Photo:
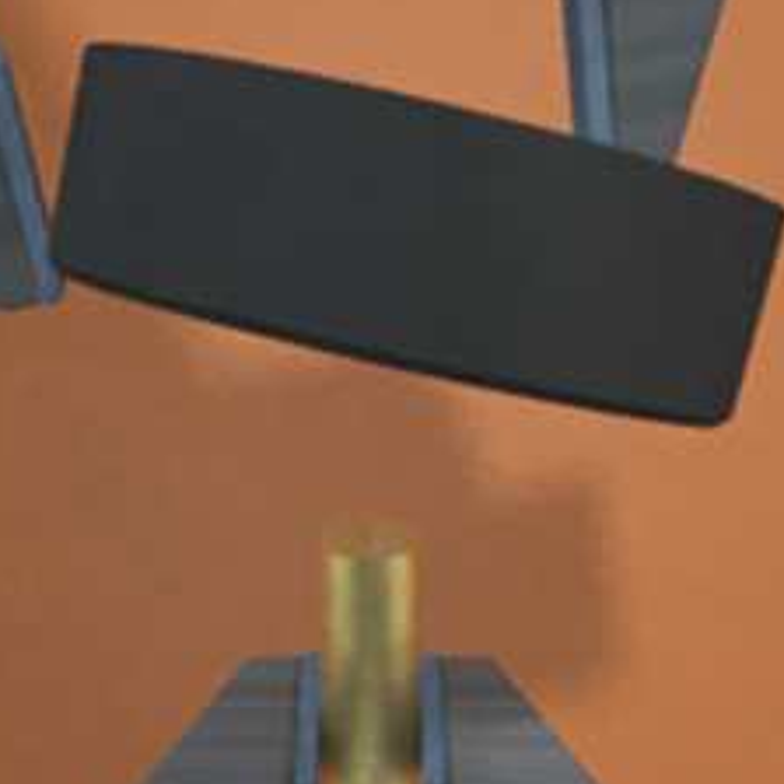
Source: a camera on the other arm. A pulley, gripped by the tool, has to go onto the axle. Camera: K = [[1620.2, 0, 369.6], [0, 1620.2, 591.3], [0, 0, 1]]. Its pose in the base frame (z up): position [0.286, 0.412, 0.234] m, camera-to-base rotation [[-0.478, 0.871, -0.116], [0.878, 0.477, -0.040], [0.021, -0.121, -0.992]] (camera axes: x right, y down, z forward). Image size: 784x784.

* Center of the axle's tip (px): (370, 538)
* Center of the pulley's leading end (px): (389, 345)
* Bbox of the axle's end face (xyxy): [316, 519, 423, 559]
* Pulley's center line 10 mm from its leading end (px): (425, 191)
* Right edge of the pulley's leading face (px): (722, 423)
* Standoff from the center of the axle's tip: 13 mm
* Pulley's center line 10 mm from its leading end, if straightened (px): (390, 189)
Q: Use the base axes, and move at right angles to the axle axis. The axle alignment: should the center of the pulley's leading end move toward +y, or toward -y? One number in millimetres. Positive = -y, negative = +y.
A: 1
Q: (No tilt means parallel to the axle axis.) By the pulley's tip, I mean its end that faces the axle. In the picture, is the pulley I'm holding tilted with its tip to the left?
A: Yes
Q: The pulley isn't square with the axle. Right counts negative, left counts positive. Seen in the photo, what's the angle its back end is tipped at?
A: -12.9°
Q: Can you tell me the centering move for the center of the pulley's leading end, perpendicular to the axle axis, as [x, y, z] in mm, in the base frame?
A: [1.1, -0.9, 0.9]
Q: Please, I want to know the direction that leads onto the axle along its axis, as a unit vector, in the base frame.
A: [0.75, 0.42, -0.51]
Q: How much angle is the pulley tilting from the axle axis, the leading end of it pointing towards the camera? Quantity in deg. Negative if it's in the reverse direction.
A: 11.8
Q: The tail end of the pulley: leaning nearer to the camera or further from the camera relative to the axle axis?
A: Further
